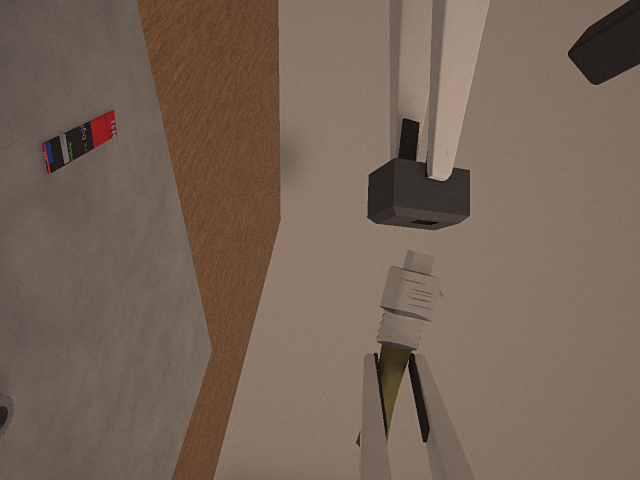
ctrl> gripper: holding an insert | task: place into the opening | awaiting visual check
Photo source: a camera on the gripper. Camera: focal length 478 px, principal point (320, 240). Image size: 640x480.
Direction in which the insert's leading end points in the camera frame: [0.25, -0.97, -0.03]
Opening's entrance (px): (424, 222)

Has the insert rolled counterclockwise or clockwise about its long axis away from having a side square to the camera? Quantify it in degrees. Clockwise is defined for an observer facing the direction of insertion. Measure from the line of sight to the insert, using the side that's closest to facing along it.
Clockwise, 29°
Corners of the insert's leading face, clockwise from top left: (407, 249), (427, 254), (435, 256), (414, 251)
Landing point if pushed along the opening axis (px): (421, 224)

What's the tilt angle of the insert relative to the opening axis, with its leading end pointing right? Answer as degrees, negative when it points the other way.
13

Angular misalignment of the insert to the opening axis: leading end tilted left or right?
Right

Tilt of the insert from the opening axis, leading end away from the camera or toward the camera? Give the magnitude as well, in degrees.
Toward, 8°

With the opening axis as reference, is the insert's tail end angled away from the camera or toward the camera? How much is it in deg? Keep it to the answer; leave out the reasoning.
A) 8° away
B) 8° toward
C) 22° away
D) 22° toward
A

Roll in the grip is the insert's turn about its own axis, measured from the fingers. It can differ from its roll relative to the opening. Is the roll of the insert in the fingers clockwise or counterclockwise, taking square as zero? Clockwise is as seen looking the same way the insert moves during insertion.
Clockwise

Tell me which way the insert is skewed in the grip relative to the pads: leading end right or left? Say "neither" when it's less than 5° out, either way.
Right
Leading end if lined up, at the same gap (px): (423, 252)
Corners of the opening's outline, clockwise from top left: (408, 222), (417, 219), (439, 222), (430, 225)

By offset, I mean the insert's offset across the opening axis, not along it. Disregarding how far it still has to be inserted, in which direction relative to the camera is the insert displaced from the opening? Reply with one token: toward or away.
away

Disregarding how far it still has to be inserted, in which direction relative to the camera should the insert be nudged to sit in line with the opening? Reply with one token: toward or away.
toward
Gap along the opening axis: 9 mm

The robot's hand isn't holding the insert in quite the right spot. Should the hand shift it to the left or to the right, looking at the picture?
It should shift it to the right.

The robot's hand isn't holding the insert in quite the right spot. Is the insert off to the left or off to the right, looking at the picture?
It's off to the left.
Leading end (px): (421, 253)
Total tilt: 16°
